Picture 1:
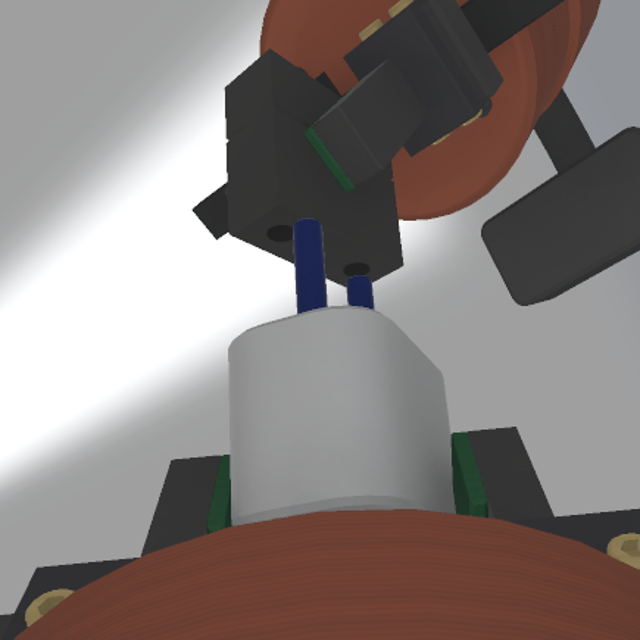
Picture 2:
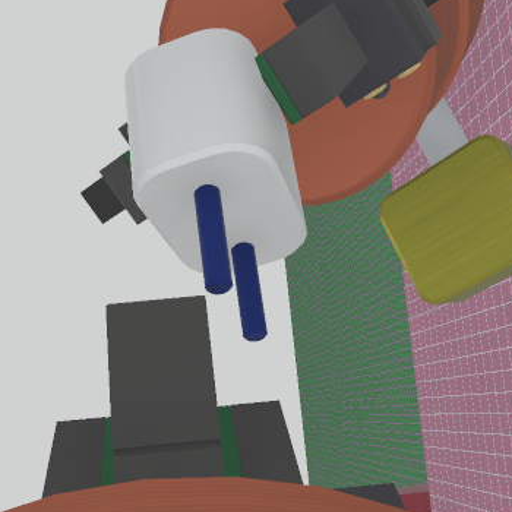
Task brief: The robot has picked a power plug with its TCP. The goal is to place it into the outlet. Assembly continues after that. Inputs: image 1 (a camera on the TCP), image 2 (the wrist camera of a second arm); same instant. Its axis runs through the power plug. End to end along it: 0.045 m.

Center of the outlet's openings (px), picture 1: (320, 252)
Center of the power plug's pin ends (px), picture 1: (334, 253)
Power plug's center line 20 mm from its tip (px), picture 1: (343, 369)
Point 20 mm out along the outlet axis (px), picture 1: (328, 352)
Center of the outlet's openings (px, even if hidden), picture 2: (163, 351)
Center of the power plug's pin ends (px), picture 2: (238, 314)
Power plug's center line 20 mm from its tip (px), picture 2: (224, 214)
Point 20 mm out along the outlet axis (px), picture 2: (154, 238)
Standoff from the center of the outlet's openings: 10 mm
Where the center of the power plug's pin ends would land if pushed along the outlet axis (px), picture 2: (245, 371)
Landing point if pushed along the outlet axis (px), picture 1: (330, 200)

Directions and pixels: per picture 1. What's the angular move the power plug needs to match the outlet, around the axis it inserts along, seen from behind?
19 degrees counterclockwise

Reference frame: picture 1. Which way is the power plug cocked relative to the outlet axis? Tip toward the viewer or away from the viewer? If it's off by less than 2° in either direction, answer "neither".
neither

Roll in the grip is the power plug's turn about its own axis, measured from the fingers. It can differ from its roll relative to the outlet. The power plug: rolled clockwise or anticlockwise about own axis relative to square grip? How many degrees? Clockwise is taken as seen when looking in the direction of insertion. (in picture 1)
21° anticlockwise

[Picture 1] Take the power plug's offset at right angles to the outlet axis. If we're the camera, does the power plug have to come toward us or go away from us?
away from us

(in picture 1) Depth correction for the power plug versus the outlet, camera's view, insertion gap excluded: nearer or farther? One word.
farther

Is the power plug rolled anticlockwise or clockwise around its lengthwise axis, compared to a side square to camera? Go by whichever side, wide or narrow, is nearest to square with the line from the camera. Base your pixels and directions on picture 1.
Anticlockwise

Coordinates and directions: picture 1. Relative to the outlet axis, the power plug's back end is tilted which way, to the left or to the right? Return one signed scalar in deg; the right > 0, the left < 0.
0

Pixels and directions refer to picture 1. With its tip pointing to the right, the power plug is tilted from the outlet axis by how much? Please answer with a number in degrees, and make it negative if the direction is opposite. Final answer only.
0

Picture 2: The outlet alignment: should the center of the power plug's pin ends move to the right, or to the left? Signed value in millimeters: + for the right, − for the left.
-12

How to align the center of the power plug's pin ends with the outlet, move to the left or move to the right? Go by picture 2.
Left
